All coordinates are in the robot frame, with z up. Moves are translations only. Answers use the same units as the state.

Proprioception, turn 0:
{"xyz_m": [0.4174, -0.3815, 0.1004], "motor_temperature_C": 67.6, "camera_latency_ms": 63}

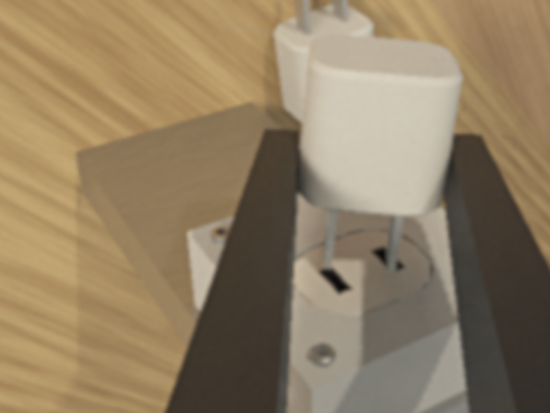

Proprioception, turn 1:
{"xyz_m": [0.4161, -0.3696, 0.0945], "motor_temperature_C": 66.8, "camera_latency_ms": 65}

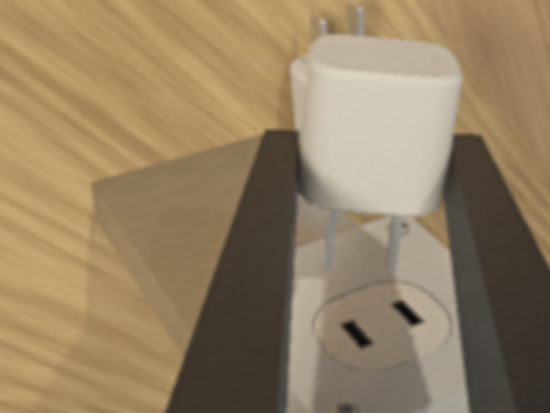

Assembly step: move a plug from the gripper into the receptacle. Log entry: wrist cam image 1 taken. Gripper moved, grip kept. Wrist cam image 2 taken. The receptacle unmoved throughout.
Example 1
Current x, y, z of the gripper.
[0.4161, -0.3696, 0.0945]
